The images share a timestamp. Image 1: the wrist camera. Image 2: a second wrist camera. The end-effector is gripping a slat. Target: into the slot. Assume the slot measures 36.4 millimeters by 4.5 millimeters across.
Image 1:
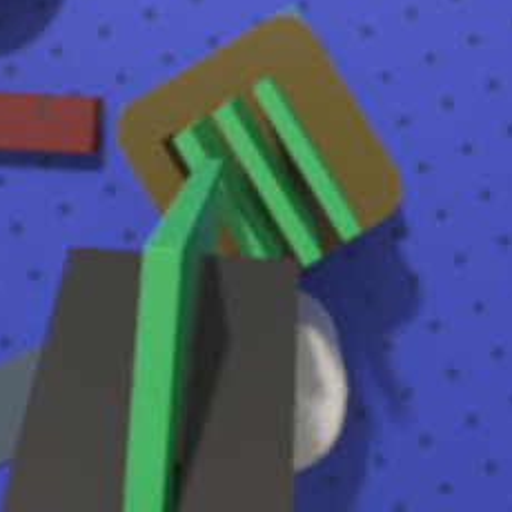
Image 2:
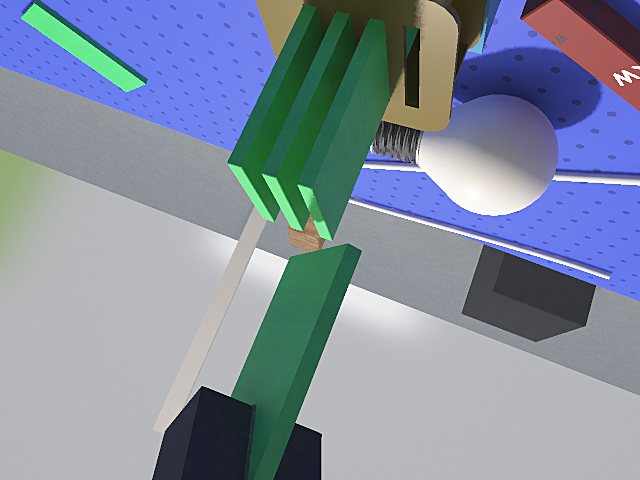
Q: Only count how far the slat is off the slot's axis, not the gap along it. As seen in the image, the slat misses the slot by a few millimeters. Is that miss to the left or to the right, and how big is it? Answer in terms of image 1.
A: To the right, 4.4 mm
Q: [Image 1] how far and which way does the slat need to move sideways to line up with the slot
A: 4.4 mm left
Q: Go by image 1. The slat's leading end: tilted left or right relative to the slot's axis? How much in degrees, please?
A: 0°
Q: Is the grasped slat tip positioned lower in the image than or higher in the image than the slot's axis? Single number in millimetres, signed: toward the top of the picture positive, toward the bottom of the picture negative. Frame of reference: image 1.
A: -1.4
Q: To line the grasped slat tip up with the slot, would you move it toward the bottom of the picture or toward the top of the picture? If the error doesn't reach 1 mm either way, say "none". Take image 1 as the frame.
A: Up
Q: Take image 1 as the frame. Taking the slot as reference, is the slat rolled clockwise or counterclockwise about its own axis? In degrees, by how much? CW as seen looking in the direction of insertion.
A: Clockwise, 35°
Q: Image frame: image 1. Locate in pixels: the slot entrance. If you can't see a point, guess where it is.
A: [204, 197]
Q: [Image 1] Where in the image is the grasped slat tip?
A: [205, 253]
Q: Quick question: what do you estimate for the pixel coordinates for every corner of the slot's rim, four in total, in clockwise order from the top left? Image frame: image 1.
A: [159, 141], [174, 131], [248, 255], [233, 264]
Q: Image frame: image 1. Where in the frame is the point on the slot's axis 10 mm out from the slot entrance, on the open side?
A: [201, 204]
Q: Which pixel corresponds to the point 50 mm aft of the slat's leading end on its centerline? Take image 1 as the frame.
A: [180, 330]
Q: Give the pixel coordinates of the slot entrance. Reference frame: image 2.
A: [411, 71]
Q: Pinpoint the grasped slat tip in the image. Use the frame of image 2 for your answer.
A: [322, 253]
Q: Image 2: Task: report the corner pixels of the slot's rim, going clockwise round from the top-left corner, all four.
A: [403, 25], [420, 28], [418, 108], [405, 105]
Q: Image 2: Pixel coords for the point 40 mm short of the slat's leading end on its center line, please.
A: [259, 407]
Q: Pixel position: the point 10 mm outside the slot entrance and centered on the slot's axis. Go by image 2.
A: [400, 100]
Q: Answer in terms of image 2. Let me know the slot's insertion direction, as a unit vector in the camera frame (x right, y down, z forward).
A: [0.37, -0.89, 0.27]
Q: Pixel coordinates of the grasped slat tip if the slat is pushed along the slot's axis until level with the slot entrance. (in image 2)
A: [401, 60]
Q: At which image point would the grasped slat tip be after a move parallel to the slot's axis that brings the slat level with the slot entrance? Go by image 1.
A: [221, 203]
